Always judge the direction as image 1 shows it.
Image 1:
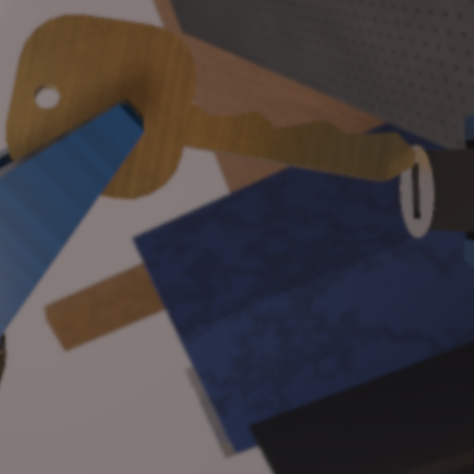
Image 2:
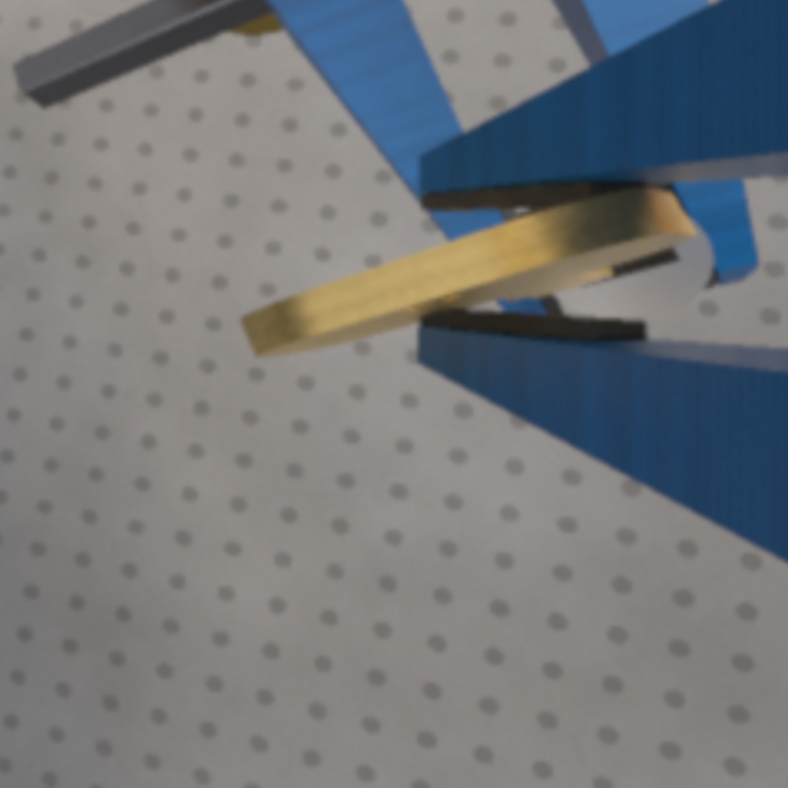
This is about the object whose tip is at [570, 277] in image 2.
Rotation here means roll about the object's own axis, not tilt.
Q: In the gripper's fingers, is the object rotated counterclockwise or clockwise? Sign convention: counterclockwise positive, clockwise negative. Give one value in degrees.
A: 23
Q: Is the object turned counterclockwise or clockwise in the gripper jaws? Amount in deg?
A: counterclockwise, 23°
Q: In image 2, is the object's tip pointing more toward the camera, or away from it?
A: away
